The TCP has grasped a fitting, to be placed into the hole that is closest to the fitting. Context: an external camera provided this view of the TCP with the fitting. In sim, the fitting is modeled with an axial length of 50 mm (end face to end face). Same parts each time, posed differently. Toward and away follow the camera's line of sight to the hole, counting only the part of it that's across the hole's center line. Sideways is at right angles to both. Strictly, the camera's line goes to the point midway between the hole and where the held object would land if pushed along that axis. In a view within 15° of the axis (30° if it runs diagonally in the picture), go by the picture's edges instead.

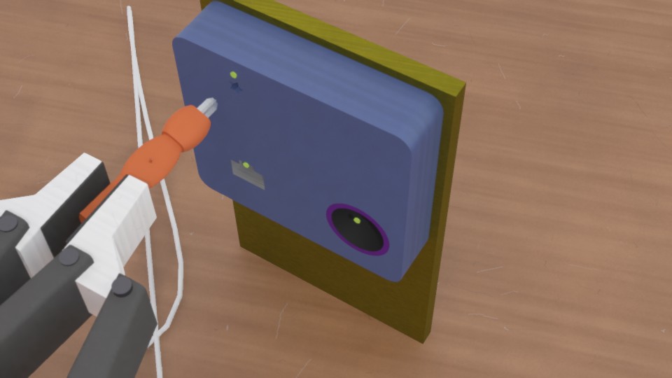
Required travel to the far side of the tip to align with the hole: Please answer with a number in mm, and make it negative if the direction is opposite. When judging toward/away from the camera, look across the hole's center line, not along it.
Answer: 2
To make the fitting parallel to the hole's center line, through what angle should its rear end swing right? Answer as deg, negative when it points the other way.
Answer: 2
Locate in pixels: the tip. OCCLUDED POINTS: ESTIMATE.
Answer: (214, 100)

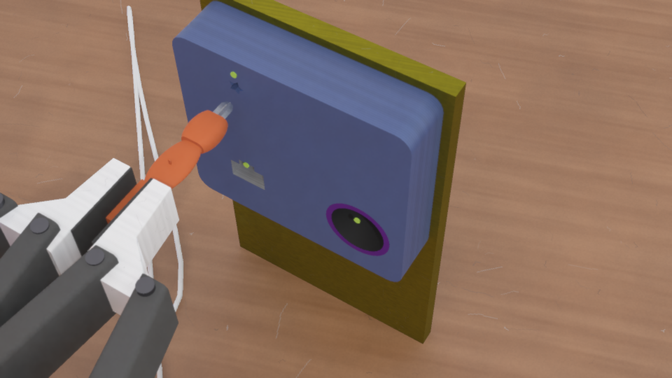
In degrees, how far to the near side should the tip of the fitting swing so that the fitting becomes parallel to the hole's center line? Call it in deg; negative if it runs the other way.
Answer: 0
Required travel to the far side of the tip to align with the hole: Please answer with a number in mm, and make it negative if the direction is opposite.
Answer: -4
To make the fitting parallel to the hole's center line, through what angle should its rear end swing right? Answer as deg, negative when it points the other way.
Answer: 0
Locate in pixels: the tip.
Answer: (230, 104)

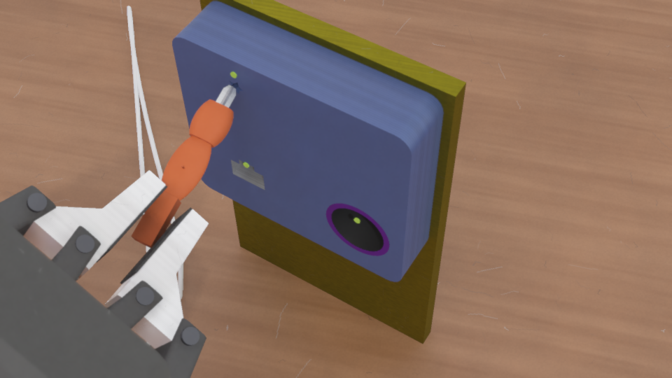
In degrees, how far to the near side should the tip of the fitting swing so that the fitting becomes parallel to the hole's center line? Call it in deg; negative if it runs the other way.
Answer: -14
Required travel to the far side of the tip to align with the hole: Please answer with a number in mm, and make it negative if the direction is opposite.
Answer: 2
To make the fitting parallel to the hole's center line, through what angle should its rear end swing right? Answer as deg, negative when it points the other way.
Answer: -12
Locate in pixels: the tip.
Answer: (232, 87)

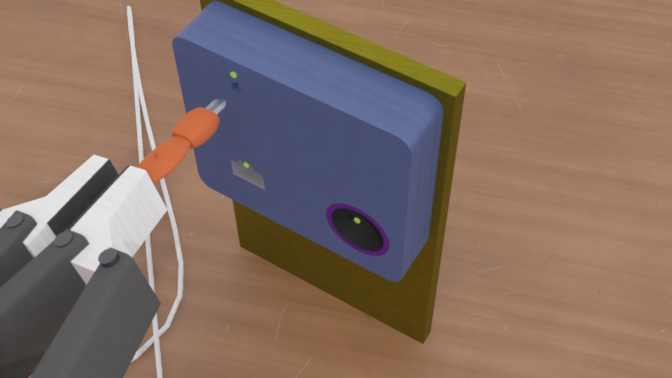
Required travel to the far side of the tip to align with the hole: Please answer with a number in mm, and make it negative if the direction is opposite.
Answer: 0
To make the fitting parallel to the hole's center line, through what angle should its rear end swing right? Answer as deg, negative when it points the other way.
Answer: 3
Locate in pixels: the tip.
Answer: (223, 100)

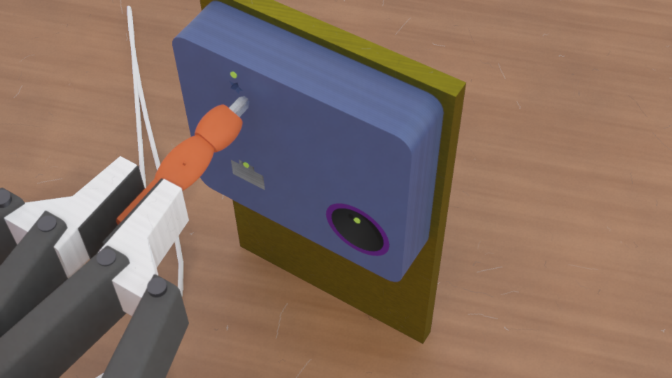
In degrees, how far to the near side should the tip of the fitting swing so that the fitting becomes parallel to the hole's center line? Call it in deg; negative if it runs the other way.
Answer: -8
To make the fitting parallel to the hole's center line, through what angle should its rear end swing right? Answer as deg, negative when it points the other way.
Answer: 1
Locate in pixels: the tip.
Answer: (246, 98)
